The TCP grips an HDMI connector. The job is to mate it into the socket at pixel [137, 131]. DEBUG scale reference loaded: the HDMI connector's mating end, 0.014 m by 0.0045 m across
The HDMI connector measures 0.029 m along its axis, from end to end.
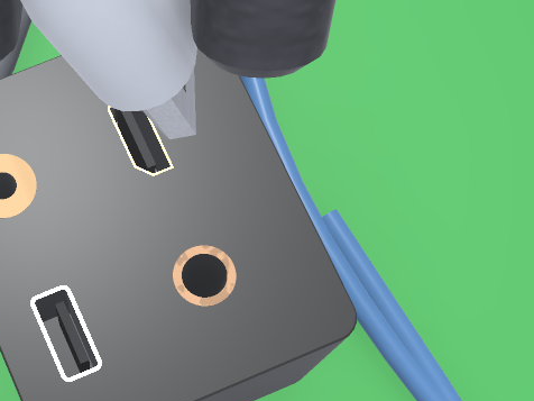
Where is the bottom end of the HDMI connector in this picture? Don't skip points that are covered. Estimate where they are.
(172, 72)
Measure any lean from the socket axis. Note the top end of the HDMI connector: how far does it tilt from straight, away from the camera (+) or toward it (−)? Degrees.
-7°
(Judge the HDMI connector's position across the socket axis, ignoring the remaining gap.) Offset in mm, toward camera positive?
15 mm
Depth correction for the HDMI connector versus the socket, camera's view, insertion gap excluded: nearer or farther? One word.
farther
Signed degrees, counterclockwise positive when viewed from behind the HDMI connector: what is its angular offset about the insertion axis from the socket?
-23
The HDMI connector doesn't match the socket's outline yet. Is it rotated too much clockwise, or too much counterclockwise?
It's rotated too much clockwise.
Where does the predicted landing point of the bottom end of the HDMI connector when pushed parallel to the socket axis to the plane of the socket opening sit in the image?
(152, 227)
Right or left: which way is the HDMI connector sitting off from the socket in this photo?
right
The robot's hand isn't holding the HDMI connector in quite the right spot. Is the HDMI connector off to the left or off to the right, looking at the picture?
It's off to the right.
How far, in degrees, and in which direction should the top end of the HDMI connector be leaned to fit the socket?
21° to the right
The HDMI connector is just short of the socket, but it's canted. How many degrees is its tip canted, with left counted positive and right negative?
-21°
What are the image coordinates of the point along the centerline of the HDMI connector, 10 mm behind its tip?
(139, 20)
